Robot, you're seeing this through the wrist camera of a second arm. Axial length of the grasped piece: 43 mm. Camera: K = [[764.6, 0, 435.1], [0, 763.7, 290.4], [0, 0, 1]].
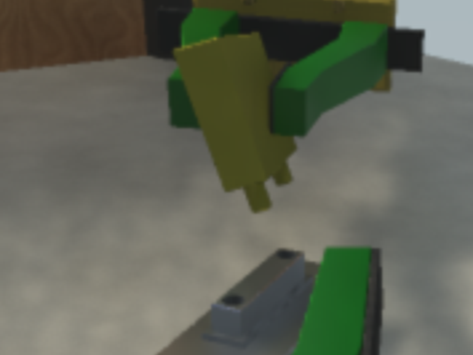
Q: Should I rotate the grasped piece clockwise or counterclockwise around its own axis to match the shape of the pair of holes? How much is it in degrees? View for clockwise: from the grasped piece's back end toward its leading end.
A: 17 deg clockwise
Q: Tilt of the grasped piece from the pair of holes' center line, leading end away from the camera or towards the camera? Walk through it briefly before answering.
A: If it were straight, the grasped piece would be seen about 69° from end-on
It's seen about 81° from end-on
Its back end leans 81 - 69 = 12° away from the camera, so its leading end points towards the camera
Final answer: towards
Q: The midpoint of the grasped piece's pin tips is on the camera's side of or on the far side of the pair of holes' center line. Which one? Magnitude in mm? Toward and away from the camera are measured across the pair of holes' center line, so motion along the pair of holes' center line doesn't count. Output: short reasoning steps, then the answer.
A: Leading end at (274, 196), pair of holes at (261, 276)
Gap along the axis ≈ 26.5 mm
Pushed straight in, it lands at (275, 279)
Its miss has a component of 3.8 px towards the camera
Scale that way ≈ 1.51 px/mm
Offset = 3.8 / 1.51 = 2.5 mm
Final answer: 2.5 mm to the camera's side
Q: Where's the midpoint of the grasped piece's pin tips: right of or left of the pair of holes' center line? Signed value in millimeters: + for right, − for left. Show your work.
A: Leading end at (274, 196), pair of holes at (261, 276)
Gap along the axis ≈ 26.5 mm
Pushed straight in, it lands at (275, 279)
Its miss has a component of 13.8 px right
Scale that way ≈ 3.42 px/mm
Offset = 13.8 / 3.42 = 4.0 mm
Final answer: 4.0
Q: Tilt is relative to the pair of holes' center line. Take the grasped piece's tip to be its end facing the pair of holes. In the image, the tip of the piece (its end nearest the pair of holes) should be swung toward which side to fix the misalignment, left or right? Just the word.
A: left
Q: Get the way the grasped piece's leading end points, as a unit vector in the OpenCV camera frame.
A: [0.26, 0.91, 0.33]
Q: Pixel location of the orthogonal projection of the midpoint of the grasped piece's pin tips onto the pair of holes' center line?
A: (259, 192)
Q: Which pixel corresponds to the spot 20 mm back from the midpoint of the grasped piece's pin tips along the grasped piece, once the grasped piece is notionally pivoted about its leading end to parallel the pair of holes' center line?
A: (273, 126)
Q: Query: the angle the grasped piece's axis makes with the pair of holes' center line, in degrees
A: 21
